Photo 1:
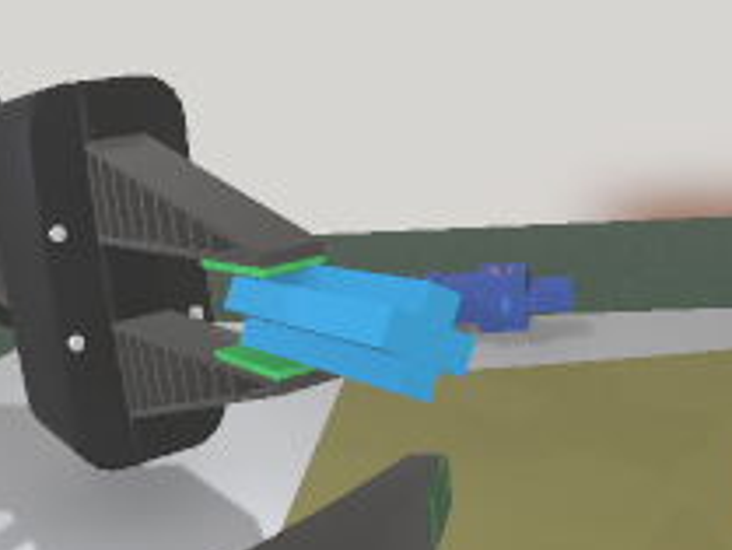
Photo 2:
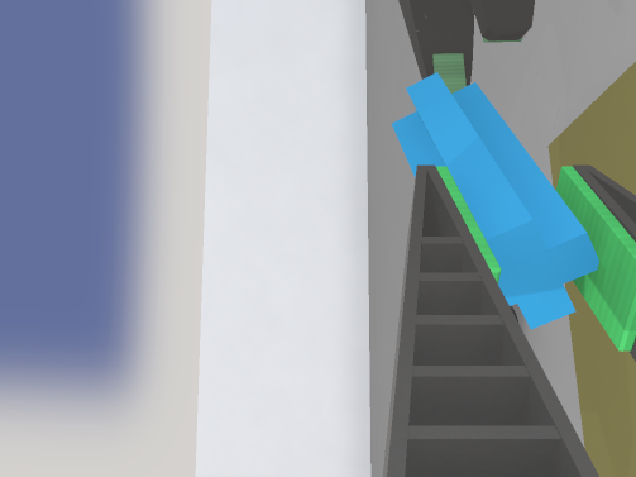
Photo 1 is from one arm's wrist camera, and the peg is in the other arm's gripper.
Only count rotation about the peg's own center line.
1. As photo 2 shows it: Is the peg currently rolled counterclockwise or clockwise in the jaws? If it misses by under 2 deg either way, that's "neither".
Counterclockwise

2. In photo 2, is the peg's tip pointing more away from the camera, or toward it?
Away

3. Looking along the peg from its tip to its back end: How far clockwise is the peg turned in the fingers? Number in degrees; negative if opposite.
30.2
